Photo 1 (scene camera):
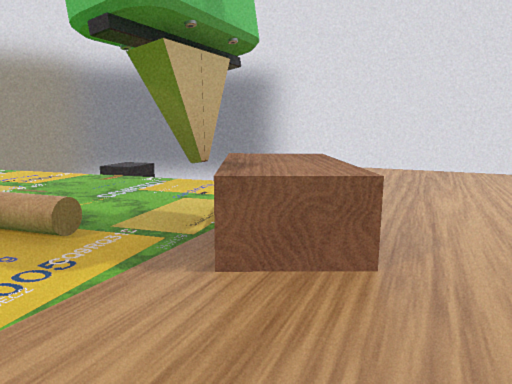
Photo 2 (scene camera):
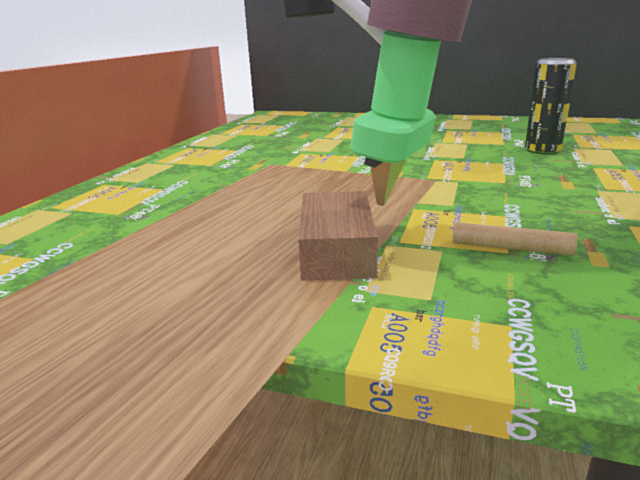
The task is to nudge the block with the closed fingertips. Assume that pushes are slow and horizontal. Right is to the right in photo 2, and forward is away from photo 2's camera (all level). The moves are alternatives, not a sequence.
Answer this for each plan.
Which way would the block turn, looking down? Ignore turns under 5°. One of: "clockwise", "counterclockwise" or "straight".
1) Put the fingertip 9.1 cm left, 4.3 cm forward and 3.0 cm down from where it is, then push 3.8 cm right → clockwise
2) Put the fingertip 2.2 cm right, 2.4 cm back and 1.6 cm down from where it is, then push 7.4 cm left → clockwise
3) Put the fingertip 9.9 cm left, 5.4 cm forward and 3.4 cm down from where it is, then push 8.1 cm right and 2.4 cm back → clockwise
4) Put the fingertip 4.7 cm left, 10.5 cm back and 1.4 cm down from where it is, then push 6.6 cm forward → straight
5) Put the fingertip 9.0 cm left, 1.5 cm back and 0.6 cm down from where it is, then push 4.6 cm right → straight
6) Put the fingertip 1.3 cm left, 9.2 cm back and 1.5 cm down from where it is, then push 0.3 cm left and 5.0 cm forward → counterclockwise
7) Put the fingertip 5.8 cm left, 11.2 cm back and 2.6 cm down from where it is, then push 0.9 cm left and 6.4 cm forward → clockwise
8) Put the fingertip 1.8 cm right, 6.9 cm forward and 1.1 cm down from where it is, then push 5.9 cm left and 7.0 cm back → counterclockwise
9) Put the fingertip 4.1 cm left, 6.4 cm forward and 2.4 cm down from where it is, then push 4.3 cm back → straight
